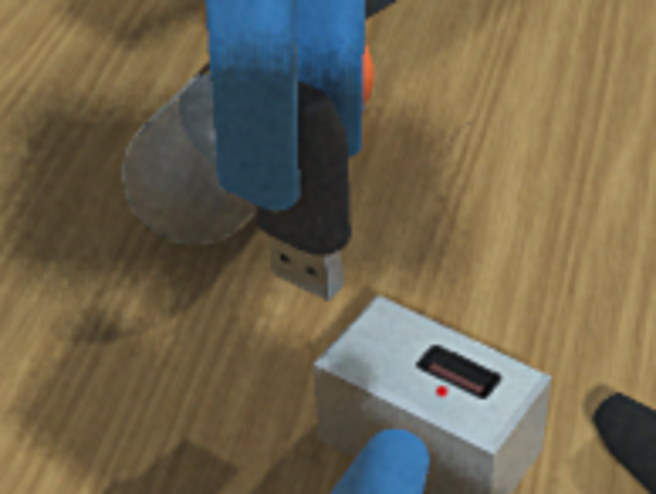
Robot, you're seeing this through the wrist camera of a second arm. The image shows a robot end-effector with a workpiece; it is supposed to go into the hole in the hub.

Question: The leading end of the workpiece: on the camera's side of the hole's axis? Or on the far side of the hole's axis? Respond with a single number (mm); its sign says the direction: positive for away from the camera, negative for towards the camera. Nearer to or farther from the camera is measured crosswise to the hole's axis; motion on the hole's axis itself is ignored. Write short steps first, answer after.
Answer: Tip at (307, 280), hole at (459, 371)
Gap along the axis ≈ 3.0 mm
Pushed straight in, it lands at (308, 292)
Its miss has a component of 80.8 px away from the camera
Scale that way ≈ 4.37 px/mm
Offset = 80.8 / 4.37 = 18.5 mm
So: 18.5

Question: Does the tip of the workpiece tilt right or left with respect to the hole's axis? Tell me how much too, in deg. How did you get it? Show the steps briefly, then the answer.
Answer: Tip at (307, 280)
20 mm back along its center line: (300, 192)
If it were straight, that would be at (300, 192)
The difference has a component of 0.0 px left
At about 6.38 px/mm, that's 0.0 / 6.38 = 0.0 mm
Its tail end leans asin(0.0 / 20) = 0° that way
So: 0°
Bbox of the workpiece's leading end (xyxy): [271, 259, 344, 302]
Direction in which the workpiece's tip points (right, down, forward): [-0.08, 0.66, 0.74]
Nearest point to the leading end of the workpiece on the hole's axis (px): (459, 359)
